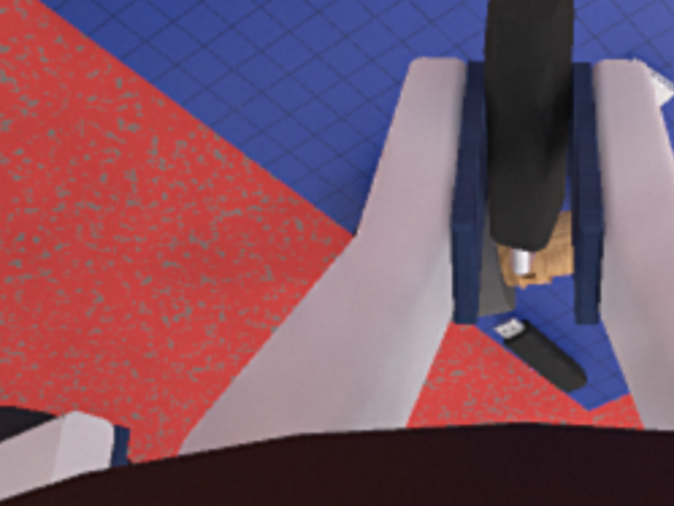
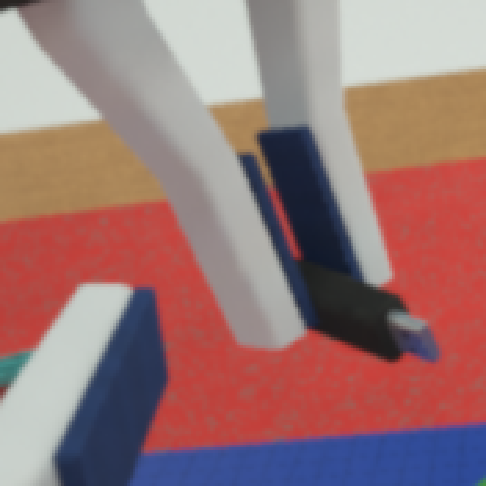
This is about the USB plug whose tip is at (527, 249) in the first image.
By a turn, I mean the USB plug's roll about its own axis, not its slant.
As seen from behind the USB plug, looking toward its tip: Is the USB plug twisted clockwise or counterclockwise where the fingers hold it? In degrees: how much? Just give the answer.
17° clockwise
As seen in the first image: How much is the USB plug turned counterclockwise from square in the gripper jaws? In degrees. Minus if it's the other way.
-17
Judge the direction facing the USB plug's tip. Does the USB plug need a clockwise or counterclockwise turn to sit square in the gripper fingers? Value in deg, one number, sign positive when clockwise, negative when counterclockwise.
17
